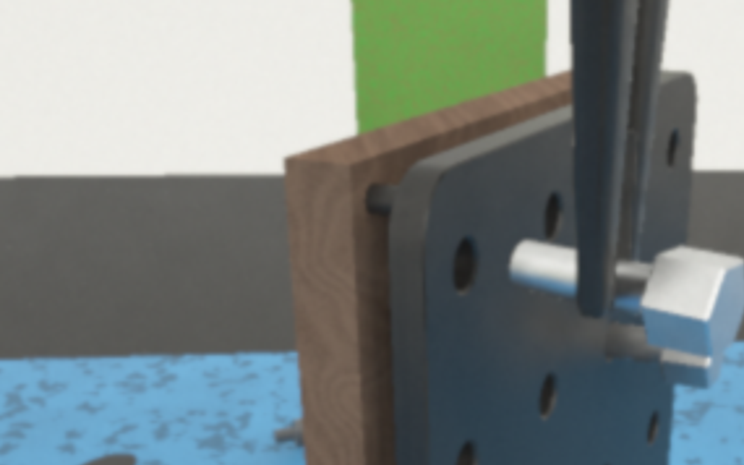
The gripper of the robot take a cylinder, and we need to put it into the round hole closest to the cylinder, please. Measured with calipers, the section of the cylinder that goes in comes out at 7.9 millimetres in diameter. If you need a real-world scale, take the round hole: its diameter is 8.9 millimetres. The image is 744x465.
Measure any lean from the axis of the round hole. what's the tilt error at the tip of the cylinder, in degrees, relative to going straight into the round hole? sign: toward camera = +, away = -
-8°
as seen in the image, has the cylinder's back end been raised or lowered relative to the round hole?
it's been lowered.
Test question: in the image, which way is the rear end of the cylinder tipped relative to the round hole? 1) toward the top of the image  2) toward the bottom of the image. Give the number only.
2
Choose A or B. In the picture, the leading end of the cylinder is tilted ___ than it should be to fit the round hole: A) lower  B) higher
B
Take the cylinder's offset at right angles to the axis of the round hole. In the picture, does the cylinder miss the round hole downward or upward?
It misses upward in the picture.
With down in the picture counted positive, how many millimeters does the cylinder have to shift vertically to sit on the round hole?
1 mm
